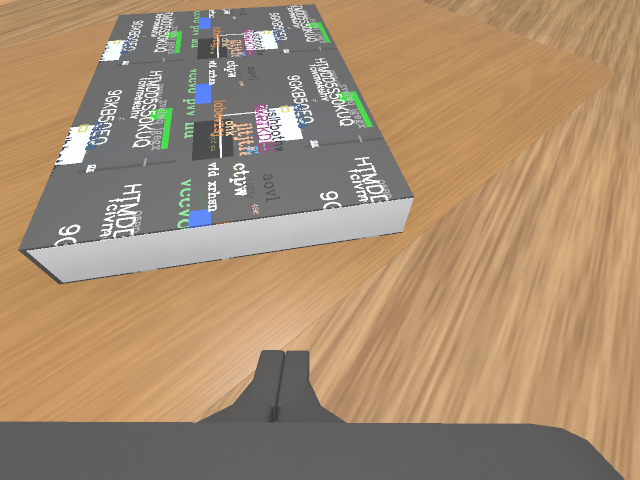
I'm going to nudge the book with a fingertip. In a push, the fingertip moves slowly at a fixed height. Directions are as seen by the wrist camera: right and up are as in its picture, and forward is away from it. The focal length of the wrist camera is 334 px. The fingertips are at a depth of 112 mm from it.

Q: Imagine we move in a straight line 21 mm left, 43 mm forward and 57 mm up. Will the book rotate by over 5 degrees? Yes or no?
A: No

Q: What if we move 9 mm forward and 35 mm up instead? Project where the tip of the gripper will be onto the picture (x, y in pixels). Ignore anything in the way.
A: (287, 252)
